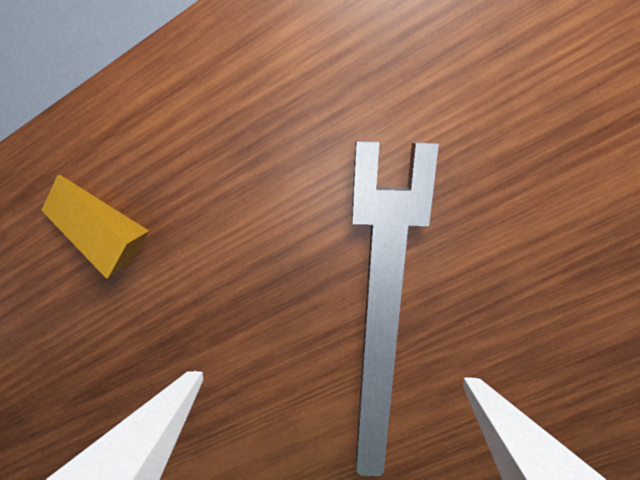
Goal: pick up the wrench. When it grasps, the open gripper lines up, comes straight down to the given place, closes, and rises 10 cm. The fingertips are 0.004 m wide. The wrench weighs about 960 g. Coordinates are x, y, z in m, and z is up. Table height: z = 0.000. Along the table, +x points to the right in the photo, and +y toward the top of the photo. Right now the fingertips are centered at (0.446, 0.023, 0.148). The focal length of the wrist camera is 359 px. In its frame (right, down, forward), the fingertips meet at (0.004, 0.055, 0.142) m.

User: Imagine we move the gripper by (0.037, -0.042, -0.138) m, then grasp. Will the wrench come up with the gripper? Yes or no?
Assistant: Yes
